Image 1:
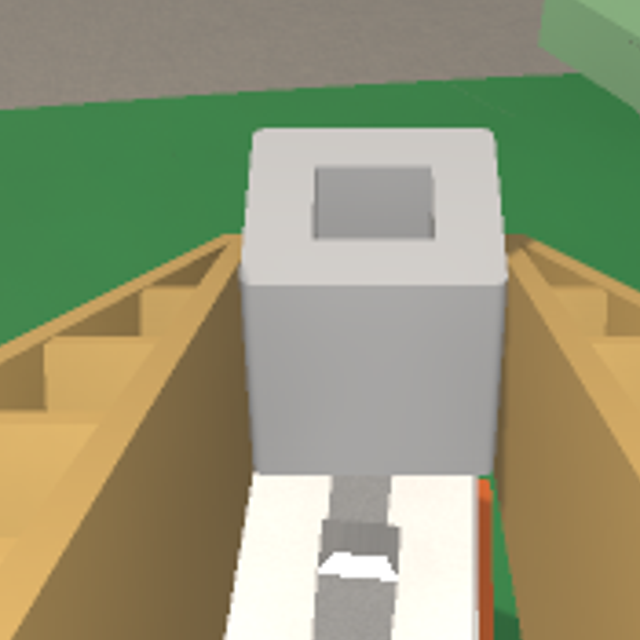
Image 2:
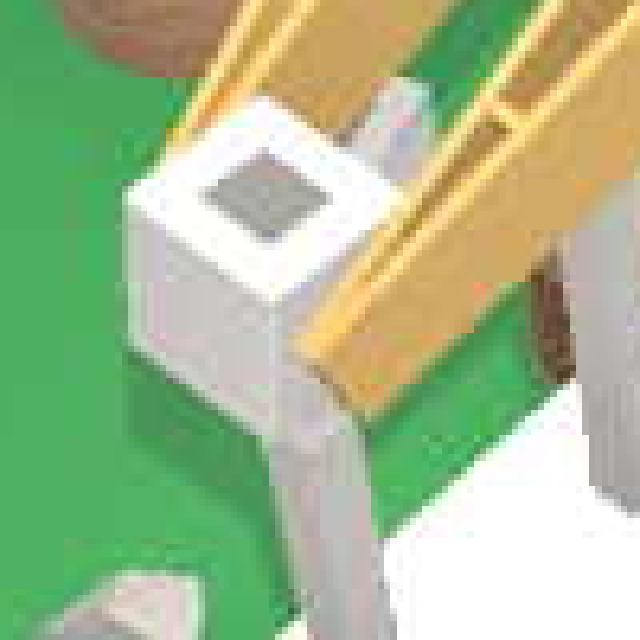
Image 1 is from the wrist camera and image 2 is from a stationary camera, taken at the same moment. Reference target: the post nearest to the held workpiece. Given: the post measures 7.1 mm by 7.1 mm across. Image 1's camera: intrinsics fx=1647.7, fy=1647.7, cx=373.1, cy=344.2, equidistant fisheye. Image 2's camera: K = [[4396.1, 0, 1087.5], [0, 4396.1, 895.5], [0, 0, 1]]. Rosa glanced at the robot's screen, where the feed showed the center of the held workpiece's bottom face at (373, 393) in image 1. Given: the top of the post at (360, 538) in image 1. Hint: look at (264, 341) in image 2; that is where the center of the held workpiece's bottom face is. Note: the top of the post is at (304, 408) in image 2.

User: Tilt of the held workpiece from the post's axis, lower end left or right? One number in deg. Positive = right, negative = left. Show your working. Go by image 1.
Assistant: Lower end at (373, 393)
20 mm back along its center line: (373, 208)
If it were straight, that would be at (393, 189)
The difference has a component of 17.4 px left
At about 12.89 px/mm, that's 17.4 / 12.89 = 1.3 mm
Its top leans asin(1.3 / 20) = 4° that way, so its lower end points right
=> 4

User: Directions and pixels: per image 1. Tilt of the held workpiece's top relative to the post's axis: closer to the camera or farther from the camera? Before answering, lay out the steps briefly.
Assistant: Lower end at (373, 393)
20 mm back along its center line: (373, 208)
If it were straight, that would be at (393, 189)
The difference has a component of 18.1 px closer to the camera
At about 6.37 px/mm, that's 18.1 / 6.37 = 2.8 mm
Its top leans asin(2.8 / 20) = 8° that way, so its lower end points farther from the camera
=> Closer

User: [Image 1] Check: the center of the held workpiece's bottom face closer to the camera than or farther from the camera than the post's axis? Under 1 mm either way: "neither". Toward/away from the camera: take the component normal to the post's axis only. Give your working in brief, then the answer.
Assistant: Image 1: lower end at (373, 393), post at (360, 538)
Image 2: lower end at (264, 341), post at (304, 408)
Let g be the gap along the axis, d the offset away from image 1's camera, and s the offset to the right in image 1
s ≈ -0.1 mm
In image 1 it looks 12.3 mm out along the axis: 0.75 g + 0.66 d = 12.3
In image 2 it looks 7.3 mm out along the axis: 0.63 g - 0.44 d + 0.64 s = 7.3
Solving: g = 13.8 mm, d = 3.0 mm
=> Farther
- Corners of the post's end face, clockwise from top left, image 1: (336, 519), (386, 524), (385, 557), (333, 553)
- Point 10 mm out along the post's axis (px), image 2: (290, 347)
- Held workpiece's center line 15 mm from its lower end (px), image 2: (266, 237)
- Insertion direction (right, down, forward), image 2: [-0.02, 0.52, 0.85]
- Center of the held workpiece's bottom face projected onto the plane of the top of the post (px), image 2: (283, 426)
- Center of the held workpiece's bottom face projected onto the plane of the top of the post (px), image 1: (361, 516)
